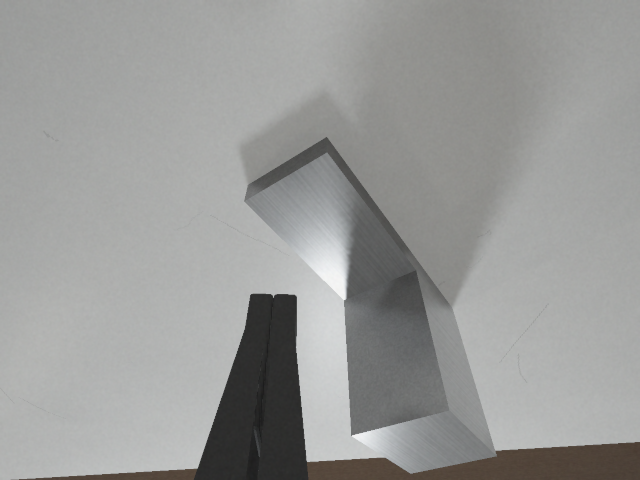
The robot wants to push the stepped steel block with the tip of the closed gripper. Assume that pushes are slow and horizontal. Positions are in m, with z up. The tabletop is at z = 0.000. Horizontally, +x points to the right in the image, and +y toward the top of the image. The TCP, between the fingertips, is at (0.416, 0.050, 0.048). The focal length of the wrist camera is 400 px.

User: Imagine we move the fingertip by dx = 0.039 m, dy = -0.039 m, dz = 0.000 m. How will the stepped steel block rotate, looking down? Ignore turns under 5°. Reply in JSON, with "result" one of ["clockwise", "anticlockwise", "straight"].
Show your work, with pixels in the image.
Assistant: The push goes from (274, 311) to (393, 377).
In the image, it goes mostly right.
The center of mass is at (399, 338). Projected to the push's height, it's at (406, 384).
The push's line passes through the center of mass.
Pushing right, through the center of mass, slides it with almost no turn.
Answer: {"result": "straight"}

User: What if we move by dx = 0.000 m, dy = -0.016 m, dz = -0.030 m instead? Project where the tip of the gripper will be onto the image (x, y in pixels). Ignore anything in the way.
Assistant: (284, 271)

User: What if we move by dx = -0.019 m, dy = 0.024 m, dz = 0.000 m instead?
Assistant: (192, 252)

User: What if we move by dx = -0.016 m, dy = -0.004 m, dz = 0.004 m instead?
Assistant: (220, 329)

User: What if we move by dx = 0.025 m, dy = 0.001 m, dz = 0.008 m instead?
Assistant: (361, 333)

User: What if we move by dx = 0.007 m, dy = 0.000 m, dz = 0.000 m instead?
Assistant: (299, 311)

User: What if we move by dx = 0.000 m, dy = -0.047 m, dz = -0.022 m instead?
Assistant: (288, 338)

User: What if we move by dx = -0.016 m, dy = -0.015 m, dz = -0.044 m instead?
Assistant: (247, 244)

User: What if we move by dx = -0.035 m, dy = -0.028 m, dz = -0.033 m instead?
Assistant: (200, 287)
